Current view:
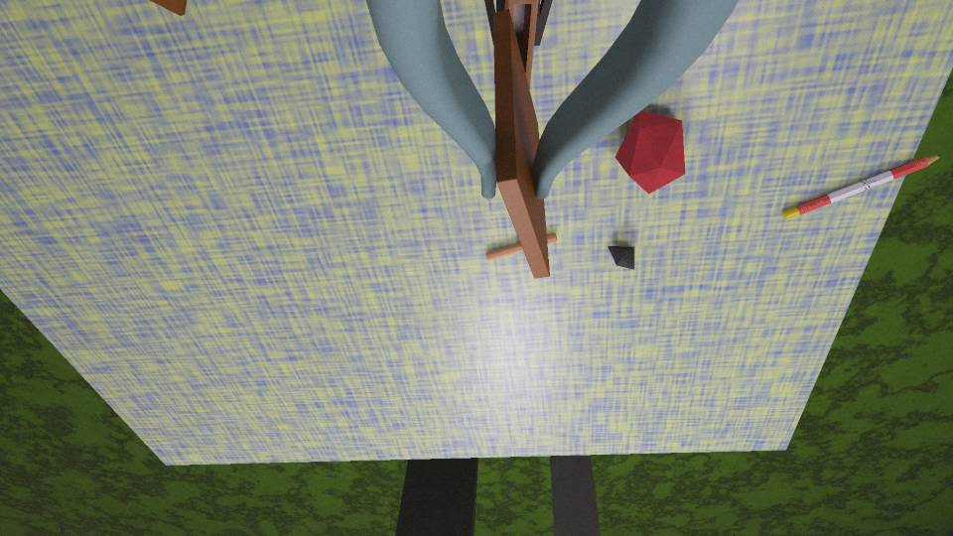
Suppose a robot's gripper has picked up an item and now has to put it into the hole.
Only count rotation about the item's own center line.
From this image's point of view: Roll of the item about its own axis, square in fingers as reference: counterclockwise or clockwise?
counterclockwise
